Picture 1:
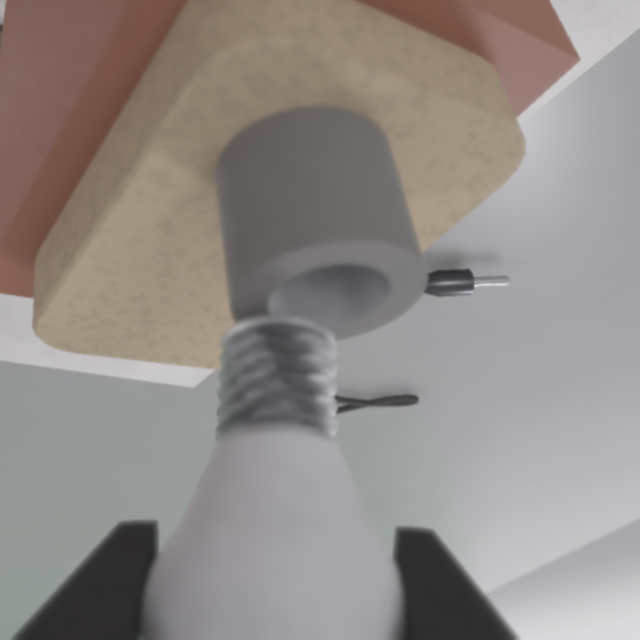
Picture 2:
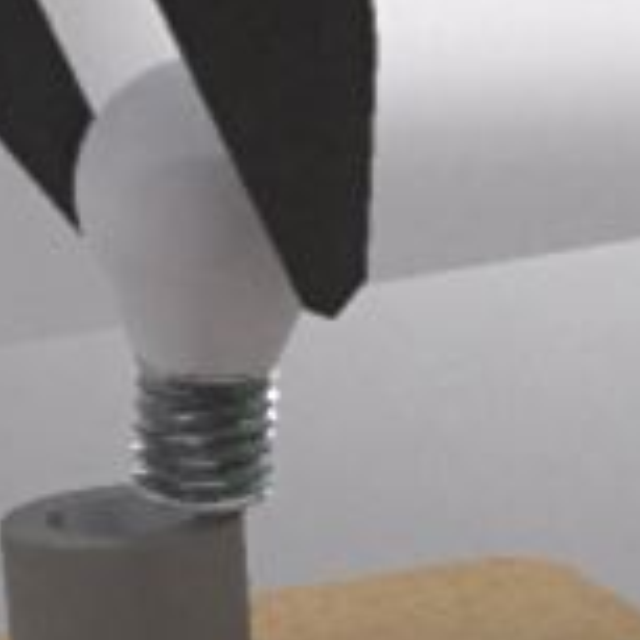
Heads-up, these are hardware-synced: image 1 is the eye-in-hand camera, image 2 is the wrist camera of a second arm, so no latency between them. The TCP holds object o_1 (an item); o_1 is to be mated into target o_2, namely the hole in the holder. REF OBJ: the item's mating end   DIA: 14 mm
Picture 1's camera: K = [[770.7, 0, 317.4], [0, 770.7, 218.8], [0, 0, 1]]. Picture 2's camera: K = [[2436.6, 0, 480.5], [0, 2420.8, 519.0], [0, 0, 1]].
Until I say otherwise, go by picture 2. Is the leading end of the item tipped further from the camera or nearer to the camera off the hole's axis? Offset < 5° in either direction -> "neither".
further
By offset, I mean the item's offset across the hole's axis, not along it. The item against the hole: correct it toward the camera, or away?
away
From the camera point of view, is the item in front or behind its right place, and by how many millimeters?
In front, 1.2 mm
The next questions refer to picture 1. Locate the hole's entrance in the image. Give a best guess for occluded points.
(330, 297)
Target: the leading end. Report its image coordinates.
(278, 339)
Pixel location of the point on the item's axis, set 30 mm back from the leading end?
(274, 617)
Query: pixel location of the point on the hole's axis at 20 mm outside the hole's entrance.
(363, 464)
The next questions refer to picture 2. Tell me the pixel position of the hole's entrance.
(121, 514)
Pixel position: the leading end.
(200, 489)
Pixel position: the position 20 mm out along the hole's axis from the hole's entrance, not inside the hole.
(105, 313)
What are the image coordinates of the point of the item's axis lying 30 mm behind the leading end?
(213, 189)
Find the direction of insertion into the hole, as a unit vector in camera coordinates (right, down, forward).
[0.04, 0.96, 0.27]
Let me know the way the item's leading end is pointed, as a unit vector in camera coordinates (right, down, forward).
[-0.08, 0.93, 0.36]
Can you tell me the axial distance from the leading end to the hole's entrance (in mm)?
2.3 mm
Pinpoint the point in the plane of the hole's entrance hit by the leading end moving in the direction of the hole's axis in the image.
(202, 512)
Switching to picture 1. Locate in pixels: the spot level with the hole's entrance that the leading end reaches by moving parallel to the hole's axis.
(276, 322)
